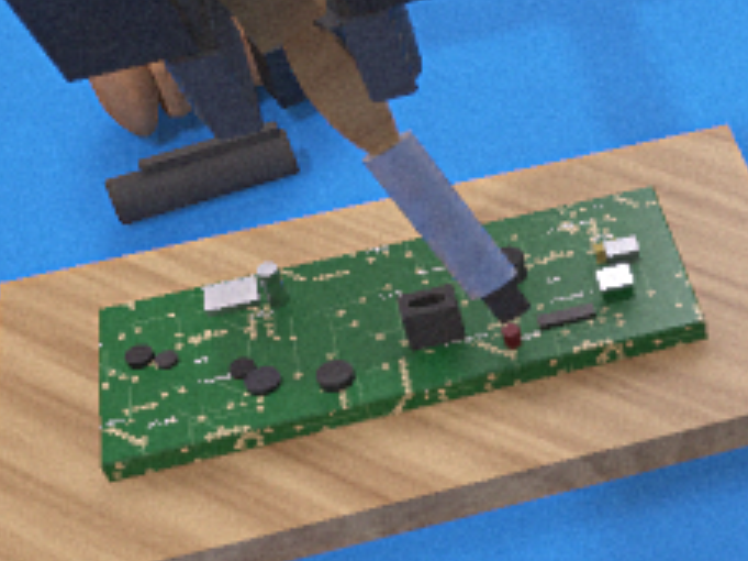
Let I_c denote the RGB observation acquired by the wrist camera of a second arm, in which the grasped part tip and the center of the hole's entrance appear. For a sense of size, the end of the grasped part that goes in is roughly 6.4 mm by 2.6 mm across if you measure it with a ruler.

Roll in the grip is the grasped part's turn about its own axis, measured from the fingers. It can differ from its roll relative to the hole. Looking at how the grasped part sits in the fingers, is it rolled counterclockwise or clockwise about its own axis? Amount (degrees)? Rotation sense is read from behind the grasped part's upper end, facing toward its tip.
Hard to tell from this view: probably between 7.0 deg clockwise and 27.0 deg counterclockwise. I'd look again from closer, or from another side.
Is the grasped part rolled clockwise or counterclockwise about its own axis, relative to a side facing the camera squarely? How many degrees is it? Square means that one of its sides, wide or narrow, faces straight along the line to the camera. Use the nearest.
Hard to tell from this view: somewhere between 34.0 deg clockwise and 0.0 deg. I'd look again from closer, or from another side.
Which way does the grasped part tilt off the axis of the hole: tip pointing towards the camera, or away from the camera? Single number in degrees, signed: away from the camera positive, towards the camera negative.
-11.2
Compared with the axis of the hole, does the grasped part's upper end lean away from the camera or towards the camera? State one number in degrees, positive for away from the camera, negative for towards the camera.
+11.2
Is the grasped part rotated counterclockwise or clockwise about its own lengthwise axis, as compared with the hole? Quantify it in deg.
Unclear from this view: somewhere between 19.0 deg clockwise and 15.0 deg counterclockwise. I'd look again from closer, or from another side.
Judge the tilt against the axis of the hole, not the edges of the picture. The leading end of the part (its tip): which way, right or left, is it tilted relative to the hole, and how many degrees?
Right, 20.6°
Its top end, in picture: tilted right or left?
left
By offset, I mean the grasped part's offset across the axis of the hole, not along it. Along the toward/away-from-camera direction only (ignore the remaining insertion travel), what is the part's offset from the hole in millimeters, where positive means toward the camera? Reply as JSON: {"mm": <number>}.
{"mm": 15.3}
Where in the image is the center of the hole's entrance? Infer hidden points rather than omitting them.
(426, 300)
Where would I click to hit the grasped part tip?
(516, 315)
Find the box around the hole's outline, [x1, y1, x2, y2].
[408, 294, 444, 307]
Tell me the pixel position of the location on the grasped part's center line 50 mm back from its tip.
(338, 84)
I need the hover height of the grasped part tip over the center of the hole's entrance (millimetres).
4.9 mm
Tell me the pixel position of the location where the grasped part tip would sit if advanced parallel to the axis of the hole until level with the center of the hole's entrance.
(521, 335)
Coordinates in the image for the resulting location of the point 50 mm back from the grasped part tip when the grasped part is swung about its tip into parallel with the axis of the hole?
(455, 68)
